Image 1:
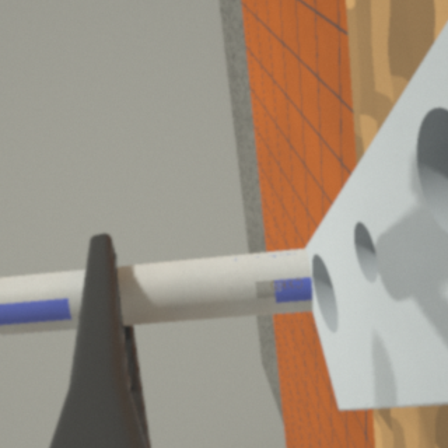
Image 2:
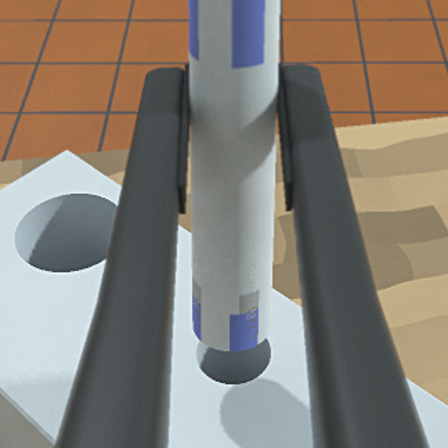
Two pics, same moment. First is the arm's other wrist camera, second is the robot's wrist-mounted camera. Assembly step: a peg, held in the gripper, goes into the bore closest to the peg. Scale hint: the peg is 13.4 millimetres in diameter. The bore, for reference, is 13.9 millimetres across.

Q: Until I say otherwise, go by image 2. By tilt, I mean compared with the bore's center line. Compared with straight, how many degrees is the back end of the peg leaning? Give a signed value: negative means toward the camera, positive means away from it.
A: +9°
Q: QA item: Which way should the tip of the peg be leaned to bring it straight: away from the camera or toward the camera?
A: The tip should be leaned 9° away from the camera.
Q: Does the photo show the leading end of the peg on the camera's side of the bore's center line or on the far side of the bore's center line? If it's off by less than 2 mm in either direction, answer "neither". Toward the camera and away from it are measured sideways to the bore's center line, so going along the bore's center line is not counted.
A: camera's side
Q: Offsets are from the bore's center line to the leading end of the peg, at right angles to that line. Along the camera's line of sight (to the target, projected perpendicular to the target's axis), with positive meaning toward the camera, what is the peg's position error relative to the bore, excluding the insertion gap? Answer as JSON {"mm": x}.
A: {"mm": 5.5}
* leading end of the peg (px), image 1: (308, 279)
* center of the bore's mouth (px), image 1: (365, 252)
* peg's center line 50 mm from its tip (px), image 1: (82, 299)
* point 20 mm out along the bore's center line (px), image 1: (275, 270)
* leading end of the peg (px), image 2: (231, 323)
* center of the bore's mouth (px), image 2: (233, 352)
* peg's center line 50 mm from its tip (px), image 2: (233, 57)
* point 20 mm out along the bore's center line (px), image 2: (231, 275)
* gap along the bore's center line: 14.2 mm
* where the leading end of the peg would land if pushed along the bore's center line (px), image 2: (233, 377)
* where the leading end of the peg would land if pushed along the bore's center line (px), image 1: (375, 266)
